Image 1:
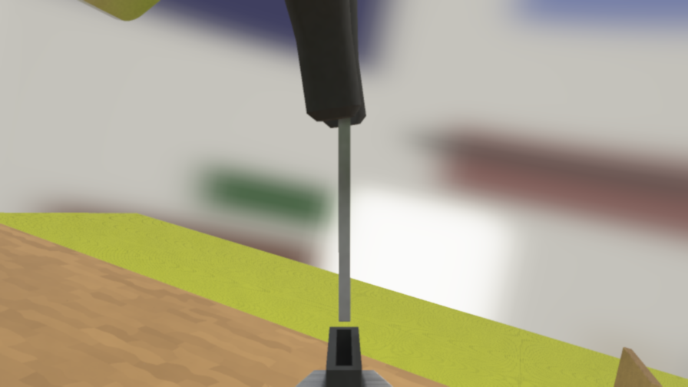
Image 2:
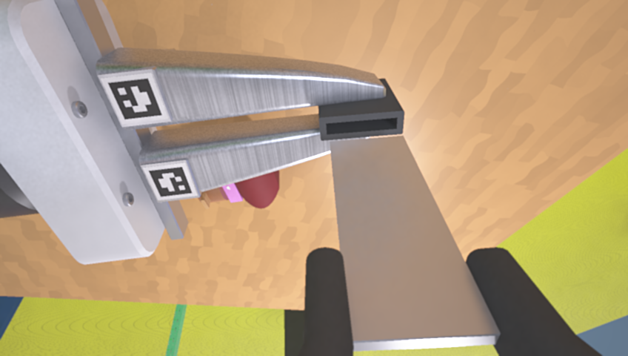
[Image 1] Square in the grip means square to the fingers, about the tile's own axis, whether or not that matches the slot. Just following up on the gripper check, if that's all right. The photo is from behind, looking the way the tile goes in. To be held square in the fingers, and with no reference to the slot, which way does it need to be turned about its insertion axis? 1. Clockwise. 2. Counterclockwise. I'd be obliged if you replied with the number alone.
1
